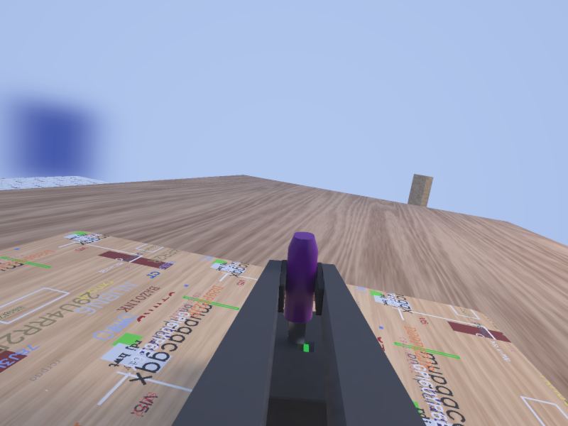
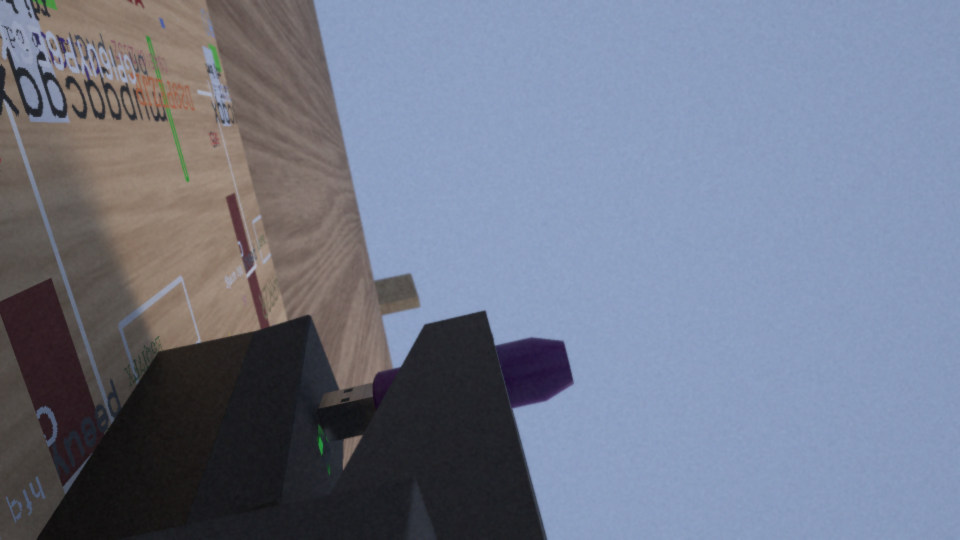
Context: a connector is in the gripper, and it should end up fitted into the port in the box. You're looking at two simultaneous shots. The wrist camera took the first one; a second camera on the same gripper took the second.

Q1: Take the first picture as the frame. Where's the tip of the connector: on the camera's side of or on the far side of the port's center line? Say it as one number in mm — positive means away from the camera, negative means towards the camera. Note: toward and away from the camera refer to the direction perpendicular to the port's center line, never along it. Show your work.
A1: The first picture: tip at x=296, y=337, port at x=306, y=346
The second picture: tip at x=325, y=416, port at x=324, y=447
Let g be the gap along the axis, d the offset away from the first picture's camera, and s the offset to the right in the first picture
s ≈ -4.9 mm
In the first picture it looks 3.1 mm out along the axis: 0.86 g + 0.5 d + 0.01 s = 3.1
In the second picture it looks -5.9 mm across the axis (down is positive): -0.48 d + 0.88 s = -5.9
Solving: g = 1.7 mm, d = 3.3 mm
Answer: +3.3
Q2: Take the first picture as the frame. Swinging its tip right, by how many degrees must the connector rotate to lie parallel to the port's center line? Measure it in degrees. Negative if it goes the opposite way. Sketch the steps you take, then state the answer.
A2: Tip at x=296, y=337
50 mm back along its center line: x=304, y=236
If it were straight, that would be at x=303, y=229
The difference has a component of 1.7 px right
At about 2.41 px/mm, that's 1.7 / 2.41 = 0.7 mm
Its back end leans asin(0.7 / 50) = 1° that way, so its tip points left
Answer: +1
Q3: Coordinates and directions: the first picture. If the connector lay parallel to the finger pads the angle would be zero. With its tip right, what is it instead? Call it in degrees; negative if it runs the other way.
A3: 0
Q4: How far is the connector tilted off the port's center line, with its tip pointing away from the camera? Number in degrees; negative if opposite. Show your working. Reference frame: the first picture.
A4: Tip at x=296, y=337
50 mm back along its center line: x=304, y=236
If it were straight, that would be at x=303, y=229
The difference has a component of 4.6 px towards the camera
At about 0.53 px/mm, that's 4.6 / 0.53 = 8.7 mm
Its back end leans asin(8.7 / 50) = 10° that way, so its tip points away from the camera
Answer: +10
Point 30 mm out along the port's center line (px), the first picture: x=311, y=281
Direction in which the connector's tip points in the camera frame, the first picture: [-0.05, 0.94, 0.34]
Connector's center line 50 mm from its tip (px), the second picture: x=566, y=362
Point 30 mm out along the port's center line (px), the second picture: x=466, y=401
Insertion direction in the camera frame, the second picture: [-0.95, 0.30, -0.07]
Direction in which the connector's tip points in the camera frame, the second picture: [-0.97, 0.23, 0.09]
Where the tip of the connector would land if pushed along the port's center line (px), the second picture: x=317, y=418
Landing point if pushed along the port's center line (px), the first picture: x=295, y=341
